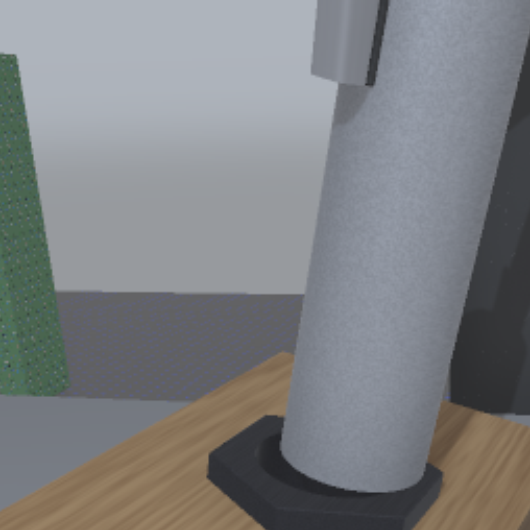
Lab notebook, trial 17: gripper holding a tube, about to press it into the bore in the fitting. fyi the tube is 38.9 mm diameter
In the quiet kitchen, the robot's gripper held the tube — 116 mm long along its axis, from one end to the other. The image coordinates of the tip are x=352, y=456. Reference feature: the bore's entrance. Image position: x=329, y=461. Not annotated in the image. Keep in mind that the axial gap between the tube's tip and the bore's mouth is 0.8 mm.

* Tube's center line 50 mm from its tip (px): x=389, y=273
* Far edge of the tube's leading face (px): x=357, y=427
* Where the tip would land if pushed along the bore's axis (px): x=352, y=459

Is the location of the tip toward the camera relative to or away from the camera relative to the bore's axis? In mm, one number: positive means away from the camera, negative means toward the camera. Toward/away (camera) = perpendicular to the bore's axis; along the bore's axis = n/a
4.0

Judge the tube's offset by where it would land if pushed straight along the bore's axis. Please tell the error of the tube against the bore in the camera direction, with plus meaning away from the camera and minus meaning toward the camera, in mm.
+4.0 mm

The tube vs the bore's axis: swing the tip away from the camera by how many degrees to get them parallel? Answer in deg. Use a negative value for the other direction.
0
